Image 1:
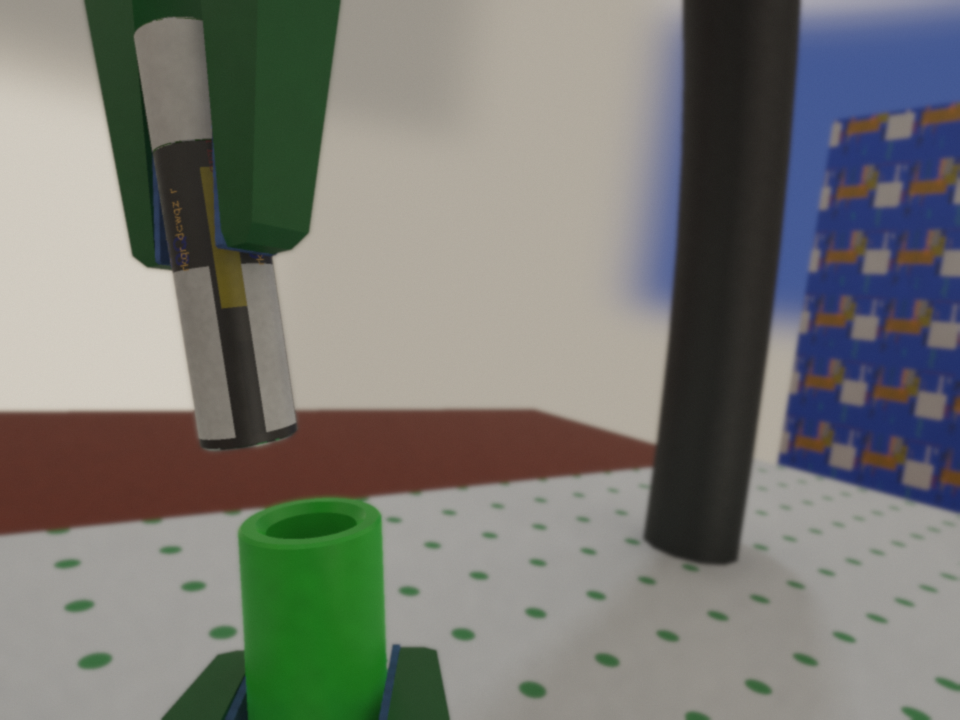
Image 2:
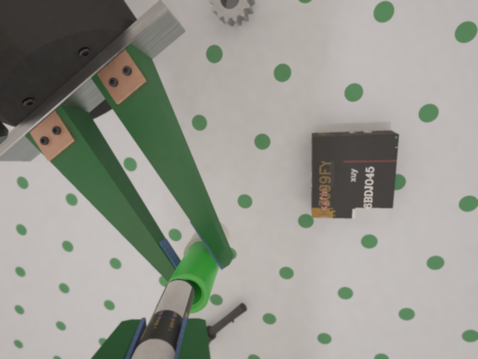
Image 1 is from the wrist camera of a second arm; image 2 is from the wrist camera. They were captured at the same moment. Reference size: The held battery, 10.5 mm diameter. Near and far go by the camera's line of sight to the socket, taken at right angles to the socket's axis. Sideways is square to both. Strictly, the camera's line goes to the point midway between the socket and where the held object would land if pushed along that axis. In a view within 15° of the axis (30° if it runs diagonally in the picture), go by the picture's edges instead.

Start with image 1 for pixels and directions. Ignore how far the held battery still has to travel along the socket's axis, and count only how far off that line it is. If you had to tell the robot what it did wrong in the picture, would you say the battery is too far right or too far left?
I'd say it's too far left.

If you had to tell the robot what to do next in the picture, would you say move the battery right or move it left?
I'd say move it right.

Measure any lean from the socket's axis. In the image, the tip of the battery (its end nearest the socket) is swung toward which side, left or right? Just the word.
right

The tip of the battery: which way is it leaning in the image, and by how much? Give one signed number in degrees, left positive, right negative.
-5°

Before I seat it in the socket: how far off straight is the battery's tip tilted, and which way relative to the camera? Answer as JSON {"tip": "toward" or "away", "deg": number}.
{"tip": "toward", "deg": 2}

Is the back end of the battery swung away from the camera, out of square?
Yes

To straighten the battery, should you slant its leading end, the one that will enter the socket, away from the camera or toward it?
away

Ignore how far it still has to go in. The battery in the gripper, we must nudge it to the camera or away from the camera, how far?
Away from the camera, 4 mm.

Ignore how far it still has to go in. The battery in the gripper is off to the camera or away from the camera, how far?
To the camera, 4 mm.

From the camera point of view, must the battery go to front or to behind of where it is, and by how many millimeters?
To behind, 4 mm
